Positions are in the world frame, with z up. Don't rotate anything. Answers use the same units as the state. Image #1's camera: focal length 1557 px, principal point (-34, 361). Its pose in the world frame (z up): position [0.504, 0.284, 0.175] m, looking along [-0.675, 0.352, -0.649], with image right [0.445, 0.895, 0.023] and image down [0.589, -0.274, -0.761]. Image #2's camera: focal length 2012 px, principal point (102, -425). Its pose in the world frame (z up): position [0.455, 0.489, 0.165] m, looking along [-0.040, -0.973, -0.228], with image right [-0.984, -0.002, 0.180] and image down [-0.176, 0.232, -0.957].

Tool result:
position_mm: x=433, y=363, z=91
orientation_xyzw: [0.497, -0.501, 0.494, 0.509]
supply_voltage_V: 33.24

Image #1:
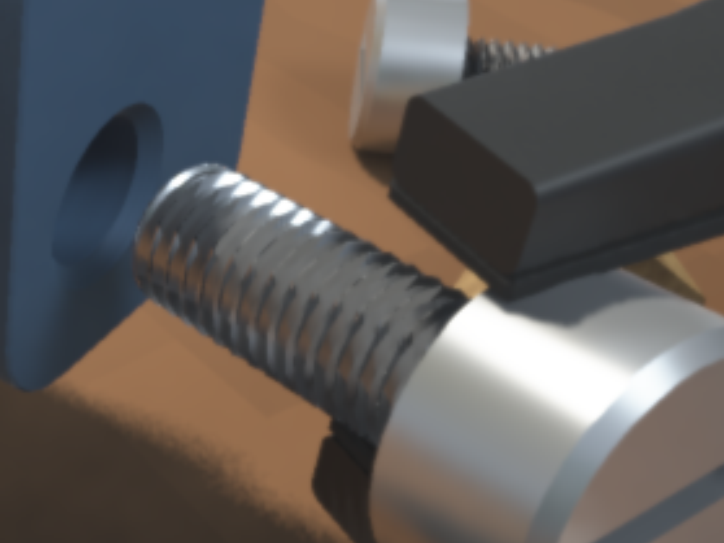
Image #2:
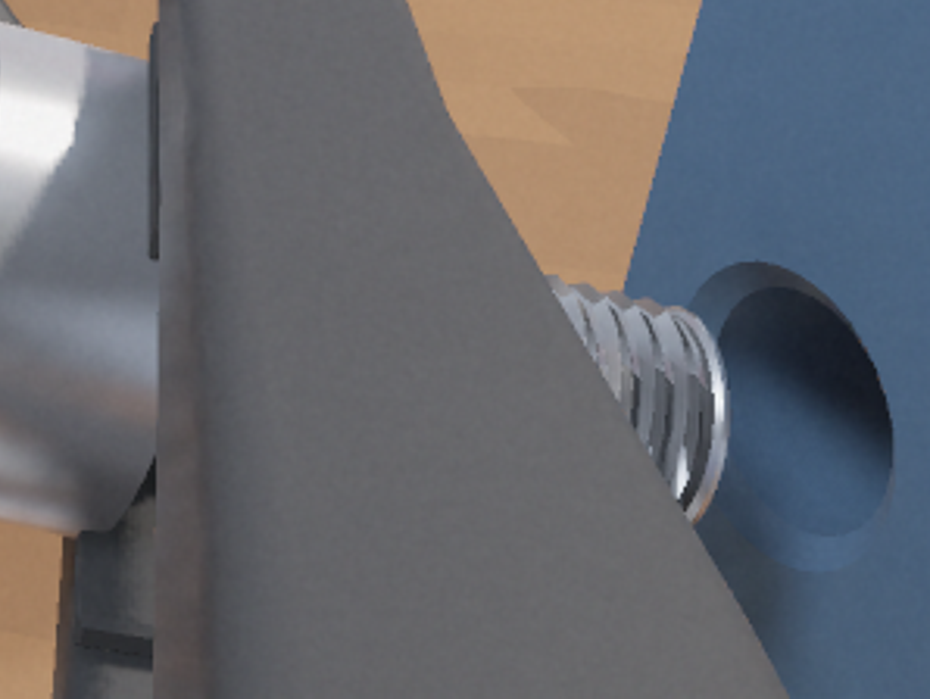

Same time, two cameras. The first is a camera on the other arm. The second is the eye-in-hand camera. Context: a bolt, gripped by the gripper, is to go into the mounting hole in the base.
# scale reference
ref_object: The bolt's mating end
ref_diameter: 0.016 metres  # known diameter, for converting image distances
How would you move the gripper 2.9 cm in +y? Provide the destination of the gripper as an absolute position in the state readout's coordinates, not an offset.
x=433, y=392, z=91

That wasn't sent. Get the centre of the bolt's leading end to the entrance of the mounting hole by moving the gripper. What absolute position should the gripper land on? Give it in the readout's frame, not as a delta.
x=424, y=359, z=91
